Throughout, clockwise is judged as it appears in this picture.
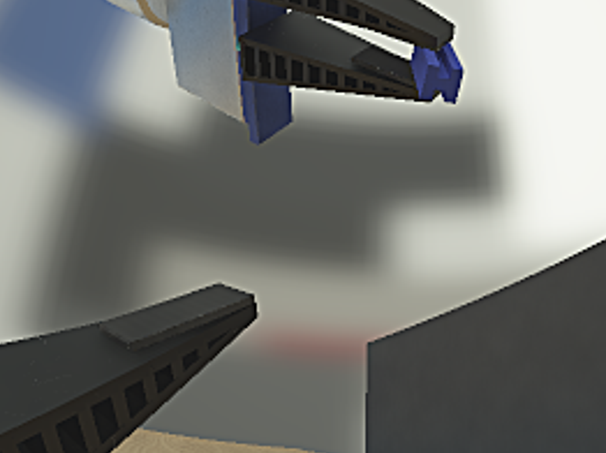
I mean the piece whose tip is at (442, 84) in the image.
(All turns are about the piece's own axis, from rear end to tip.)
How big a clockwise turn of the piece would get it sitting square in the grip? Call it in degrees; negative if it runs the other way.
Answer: -8.7

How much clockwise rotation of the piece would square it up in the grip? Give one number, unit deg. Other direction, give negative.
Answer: -8.7

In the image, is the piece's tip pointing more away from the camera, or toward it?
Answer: toward
